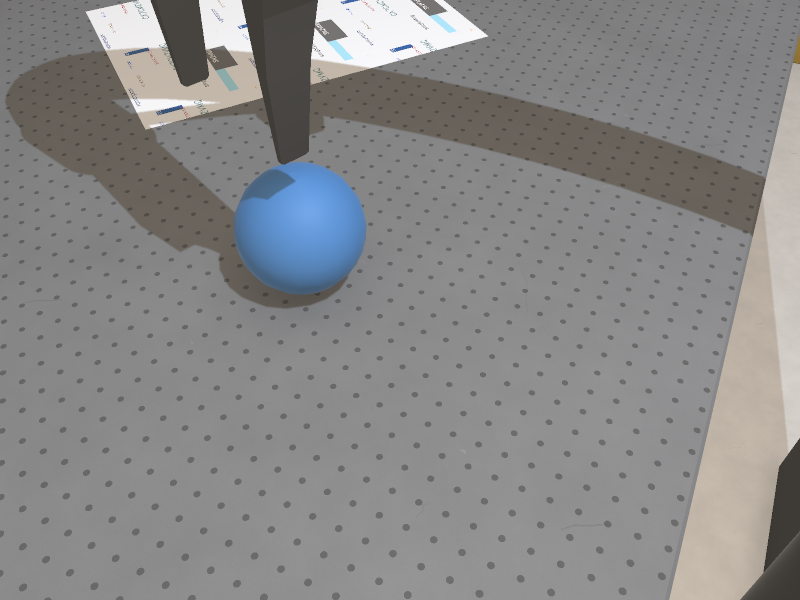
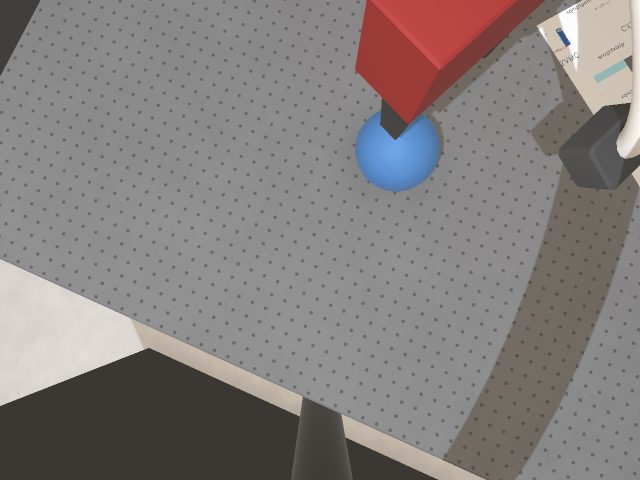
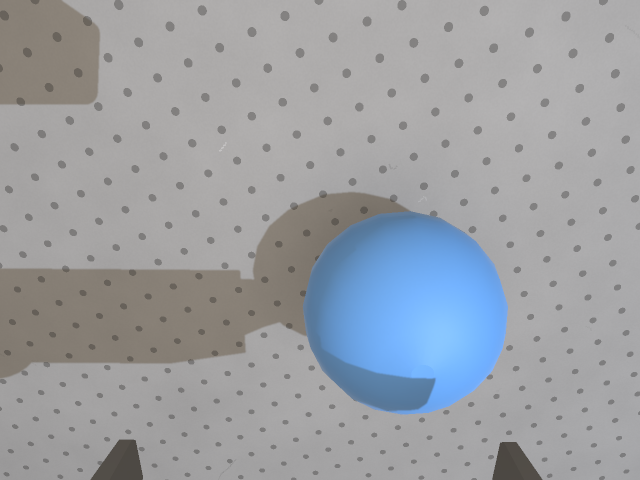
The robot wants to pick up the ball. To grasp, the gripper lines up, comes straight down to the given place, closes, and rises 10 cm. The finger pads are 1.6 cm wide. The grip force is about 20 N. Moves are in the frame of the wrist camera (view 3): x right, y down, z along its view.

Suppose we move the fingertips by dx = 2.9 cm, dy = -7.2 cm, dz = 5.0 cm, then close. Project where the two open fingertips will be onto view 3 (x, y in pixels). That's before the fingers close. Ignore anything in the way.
(275, 193) and (519, 194)

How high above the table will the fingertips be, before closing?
2.4 cm

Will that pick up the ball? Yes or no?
No
